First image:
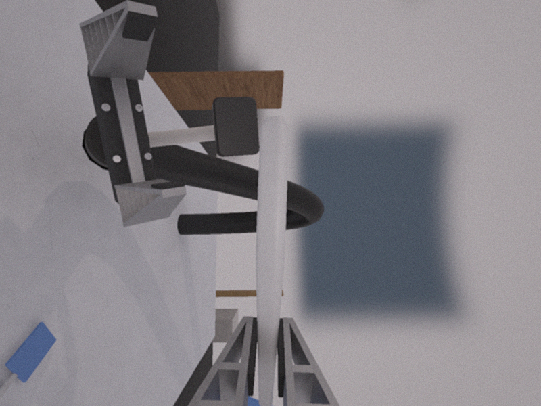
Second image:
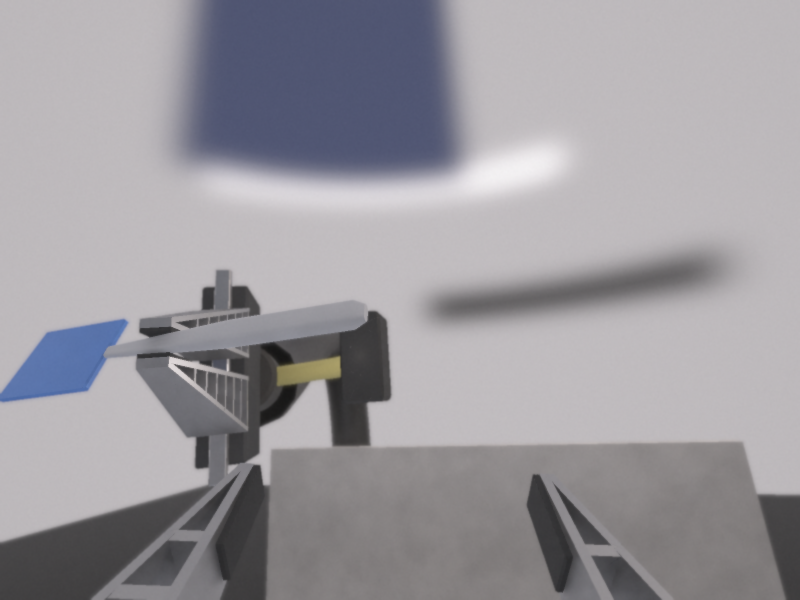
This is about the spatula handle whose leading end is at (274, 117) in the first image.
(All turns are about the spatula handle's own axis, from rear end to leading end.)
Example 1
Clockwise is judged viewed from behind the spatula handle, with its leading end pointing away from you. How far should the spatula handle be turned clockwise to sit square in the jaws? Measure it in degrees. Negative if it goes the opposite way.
26

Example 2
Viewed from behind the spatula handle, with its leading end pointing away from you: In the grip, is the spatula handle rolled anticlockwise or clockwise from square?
Anticlockwise

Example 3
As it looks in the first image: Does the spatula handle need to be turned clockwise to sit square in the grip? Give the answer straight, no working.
Yes

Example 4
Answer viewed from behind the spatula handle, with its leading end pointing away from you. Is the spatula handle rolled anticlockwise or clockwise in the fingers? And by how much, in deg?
Anticlockwise, 26°
